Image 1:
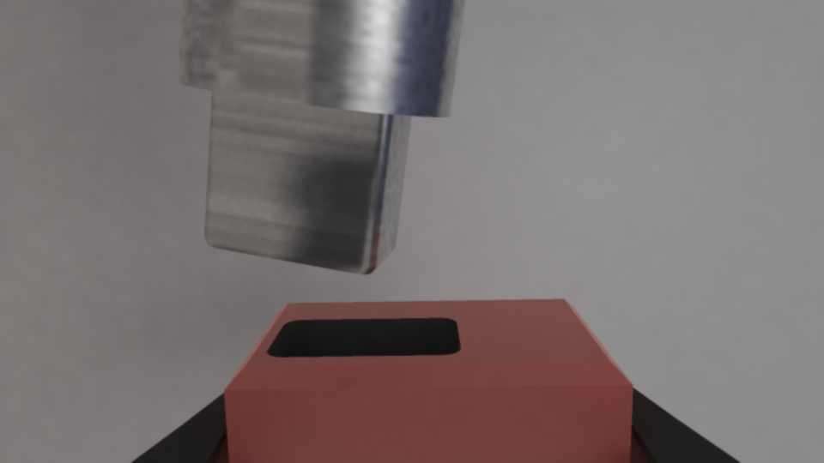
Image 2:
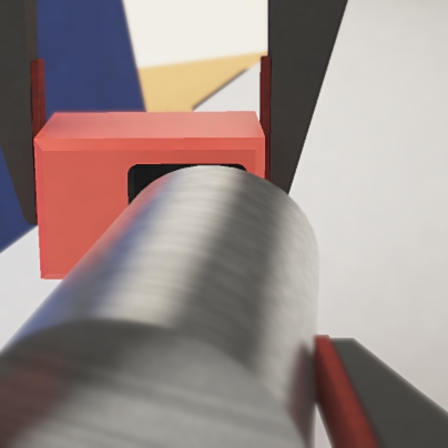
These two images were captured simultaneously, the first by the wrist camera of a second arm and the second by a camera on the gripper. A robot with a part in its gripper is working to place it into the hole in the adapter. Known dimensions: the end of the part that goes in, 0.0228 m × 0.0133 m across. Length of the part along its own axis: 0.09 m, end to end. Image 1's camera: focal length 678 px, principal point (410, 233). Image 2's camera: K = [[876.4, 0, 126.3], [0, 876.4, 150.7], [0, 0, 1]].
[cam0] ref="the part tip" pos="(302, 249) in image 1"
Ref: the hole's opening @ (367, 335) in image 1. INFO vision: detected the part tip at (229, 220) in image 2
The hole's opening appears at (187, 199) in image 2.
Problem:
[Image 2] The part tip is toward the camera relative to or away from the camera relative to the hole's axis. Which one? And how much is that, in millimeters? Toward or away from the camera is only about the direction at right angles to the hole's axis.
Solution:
1.1 mm away

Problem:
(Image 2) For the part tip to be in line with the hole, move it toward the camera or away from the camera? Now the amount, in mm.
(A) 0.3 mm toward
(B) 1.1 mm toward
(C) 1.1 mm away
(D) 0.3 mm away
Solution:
B

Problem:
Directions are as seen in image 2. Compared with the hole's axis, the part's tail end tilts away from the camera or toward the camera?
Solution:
toward

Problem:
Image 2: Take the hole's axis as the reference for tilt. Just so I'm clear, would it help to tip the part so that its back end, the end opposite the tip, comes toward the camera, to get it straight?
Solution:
No

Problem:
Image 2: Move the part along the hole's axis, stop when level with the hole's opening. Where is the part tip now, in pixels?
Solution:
(227, 202)

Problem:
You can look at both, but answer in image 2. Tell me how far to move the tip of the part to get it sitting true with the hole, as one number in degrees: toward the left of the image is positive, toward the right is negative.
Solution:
8°

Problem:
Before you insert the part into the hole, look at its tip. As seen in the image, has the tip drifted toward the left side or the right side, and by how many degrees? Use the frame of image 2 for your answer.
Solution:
The right side, 8 degrees

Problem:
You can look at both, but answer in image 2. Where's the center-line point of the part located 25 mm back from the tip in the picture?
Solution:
(214, 259)

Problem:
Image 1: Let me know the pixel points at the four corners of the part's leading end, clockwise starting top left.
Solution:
(203, 246), (247, 226), (392, 252), (368, 276)

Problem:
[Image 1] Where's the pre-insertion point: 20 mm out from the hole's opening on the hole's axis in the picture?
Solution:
(361, 187)

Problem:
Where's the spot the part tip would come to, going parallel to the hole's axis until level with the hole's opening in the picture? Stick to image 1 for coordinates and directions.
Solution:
(307, 335)

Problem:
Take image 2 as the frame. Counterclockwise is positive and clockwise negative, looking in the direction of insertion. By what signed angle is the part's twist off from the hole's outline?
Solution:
-11°

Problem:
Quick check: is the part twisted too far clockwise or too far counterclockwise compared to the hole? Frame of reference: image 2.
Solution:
clockwise

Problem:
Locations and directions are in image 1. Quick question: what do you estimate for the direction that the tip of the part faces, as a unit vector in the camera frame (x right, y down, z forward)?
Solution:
[-0.12, 0.97, 0.23]

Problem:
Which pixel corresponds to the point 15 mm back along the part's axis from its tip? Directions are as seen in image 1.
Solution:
(312, 136)

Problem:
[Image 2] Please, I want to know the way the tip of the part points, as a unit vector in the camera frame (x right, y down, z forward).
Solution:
[0.22, -0.18, 0.96]

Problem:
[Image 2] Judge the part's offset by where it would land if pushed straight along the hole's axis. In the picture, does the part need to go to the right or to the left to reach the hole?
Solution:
It needs to go to the left.

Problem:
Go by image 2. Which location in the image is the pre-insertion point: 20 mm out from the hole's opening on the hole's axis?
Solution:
(186, 230)

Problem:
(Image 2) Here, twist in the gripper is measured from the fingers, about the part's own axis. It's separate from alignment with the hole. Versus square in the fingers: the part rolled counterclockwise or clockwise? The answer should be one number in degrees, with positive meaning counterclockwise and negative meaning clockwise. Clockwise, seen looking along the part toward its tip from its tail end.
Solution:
-11

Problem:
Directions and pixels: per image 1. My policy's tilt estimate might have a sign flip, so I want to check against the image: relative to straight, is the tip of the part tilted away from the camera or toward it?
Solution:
The tip is tilted away from the camera.

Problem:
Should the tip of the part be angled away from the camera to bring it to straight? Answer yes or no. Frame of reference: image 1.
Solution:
no

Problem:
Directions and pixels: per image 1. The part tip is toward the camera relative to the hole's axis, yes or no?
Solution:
no
